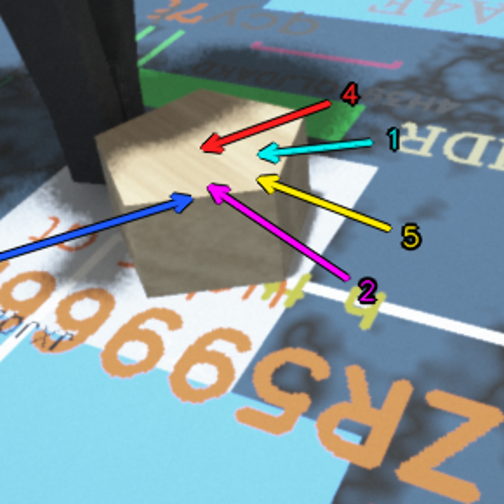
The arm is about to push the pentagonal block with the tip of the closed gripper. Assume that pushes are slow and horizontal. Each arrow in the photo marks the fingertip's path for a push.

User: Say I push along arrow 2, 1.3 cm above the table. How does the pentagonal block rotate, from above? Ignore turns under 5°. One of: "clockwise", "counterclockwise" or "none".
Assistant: none
